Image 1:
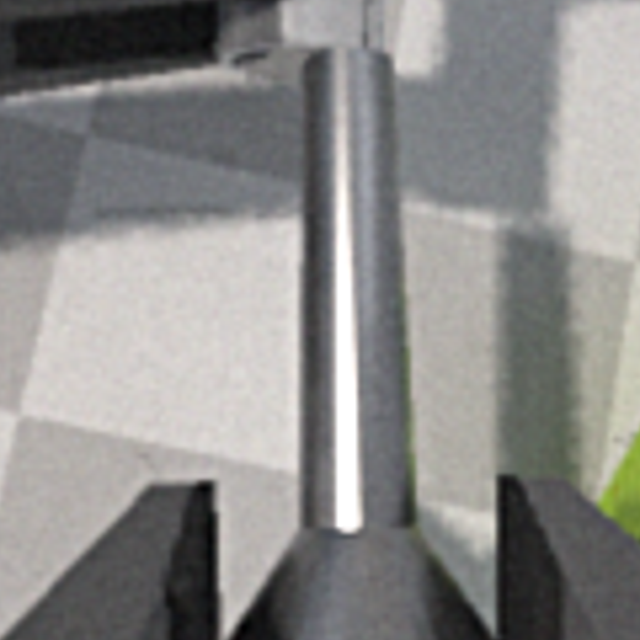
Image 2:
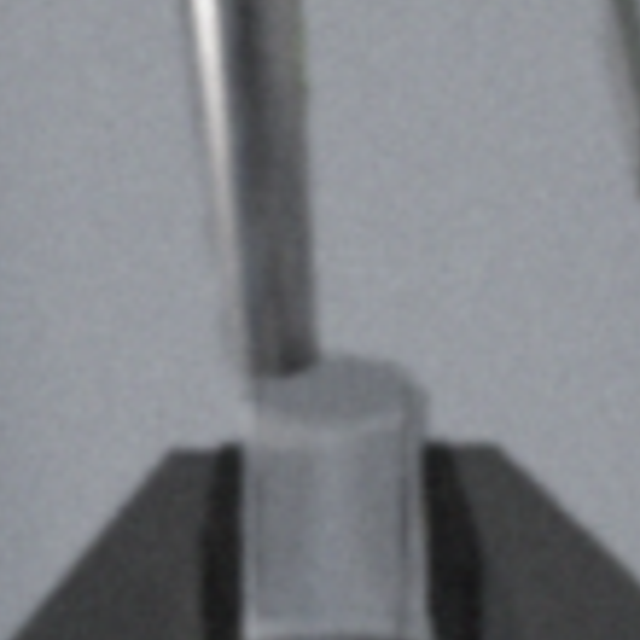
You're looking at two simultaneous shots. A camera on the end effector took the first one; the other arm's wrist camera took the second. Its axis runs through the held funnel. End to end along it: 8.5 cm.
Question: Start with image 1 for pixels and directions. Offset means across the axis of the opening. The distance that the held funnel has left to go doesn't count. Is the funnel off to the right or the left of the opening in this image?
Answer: The right
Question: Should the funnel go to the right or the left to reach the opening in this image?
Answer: The left
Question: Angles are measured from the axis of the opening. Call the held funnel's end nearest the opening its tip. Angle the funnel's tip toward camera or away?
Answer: toward
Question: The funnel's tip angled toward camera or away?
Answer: away
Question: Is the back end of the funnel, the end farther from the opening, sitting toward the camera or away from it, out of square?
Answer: Toward the camera
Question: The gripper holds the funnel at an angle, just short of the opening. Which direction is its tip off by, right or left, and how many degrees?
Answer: Left, 4 degrees
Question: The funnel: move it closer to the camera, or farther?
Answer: Farther
